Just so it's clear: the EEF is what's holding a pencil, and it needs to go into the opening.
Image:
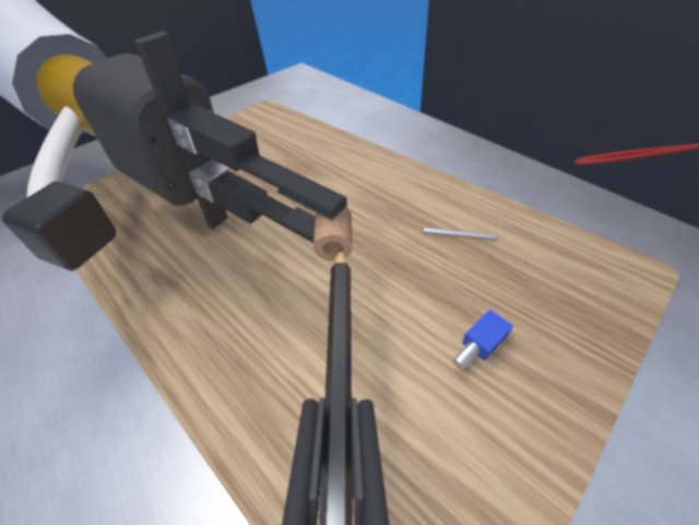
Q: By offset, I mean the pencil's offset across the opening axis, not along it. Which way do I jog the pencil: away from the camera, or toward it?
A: away
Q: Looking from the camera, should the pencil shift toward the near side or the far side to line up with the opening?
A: Far side
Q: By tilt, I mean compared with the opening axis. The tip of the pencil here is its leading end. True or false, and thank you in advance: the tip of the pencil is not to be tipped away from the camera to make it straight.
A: True
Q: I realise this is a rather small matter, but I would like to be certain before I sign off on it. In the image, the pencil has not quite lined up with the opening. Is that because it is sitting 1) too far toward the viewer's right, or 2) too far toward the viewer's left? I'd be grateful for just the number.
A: 1
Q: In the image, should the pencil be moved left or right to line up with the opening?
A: Left
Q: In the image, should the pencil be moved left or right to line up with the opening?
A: Left
